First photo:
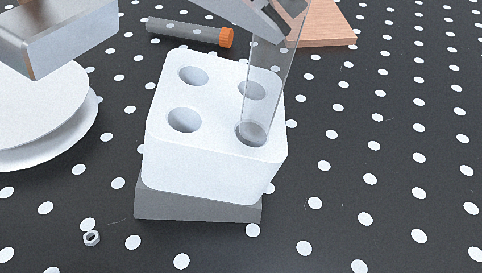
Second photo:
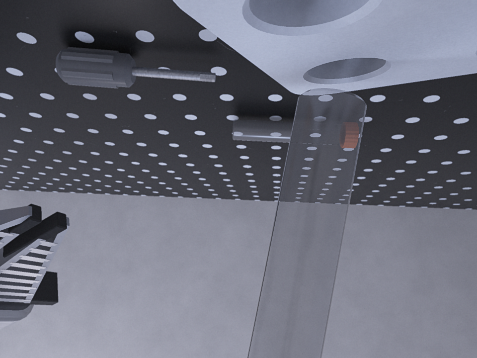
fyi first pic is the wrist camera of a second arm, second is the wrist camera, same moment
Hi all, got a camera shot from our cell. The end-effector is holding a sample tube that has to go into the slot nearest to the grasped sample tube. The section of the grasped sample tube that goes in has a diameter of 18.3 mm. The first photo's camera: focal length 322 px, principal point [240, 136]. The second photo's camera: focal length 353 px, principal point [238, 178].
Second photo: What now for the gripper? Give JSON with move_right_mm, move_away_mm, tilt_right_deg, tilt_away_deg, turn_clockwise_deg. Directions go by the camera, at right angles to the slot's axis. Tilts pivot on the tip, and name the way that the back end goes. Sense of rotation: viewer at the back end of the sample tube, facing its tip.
{"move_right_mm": 3.8, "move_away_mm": 0.5, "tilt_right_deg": 12, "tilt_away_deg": 9, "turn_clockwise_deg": 0}
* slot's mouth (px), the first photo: [251, 132]
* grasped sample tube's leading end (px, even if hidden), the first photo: [253, 129]
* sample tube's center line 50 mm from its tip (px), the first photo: [267, 72]
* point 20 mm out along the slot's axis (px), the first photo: [262, 110]
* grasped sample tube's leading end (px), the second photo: [332, 100]
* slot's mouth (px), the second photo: [345, 72]
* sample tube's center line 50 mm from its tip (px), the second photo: [297, 284]
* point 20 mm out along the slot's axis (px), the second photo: [349, 146]
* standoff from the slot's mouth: 7.2 mm
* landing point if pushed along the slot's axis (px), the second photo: [330, 73]
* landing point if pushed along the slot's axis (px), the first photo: [250, 137]

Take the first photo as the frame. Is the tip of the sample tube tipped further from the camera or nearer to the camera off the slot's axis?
further
